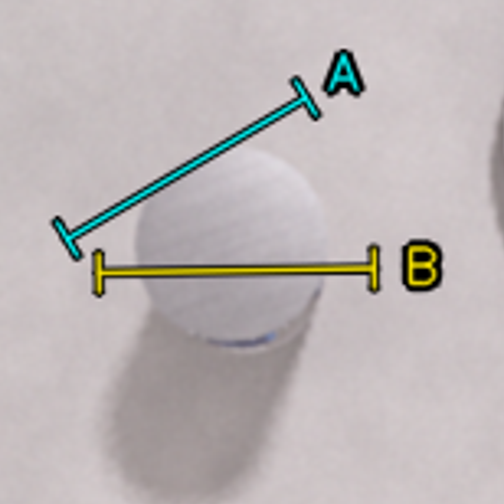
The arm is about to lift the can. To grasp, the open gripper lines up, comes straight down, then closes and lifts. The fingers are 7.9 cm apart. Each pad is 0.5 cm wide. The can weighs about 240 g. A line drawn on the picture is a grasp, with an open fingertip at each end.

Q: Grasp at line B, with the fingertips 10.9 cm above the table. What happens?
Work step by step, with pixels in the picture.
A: Open fingertips: (98, 272) and (374, 268)
Way in: clear.
The fingers overlap it by 2.5 cm from their tips.
Width at the pads: 5.1 cm
Once gripped, the pads press on it about 5° from head-on.
Weight: about 240 g
Center of mass: (240, 261), 0.6 cm horizontally from the middle of where it's gripped
The pads can hold that.
Answer: It's held firmly, and lifts cleanly.
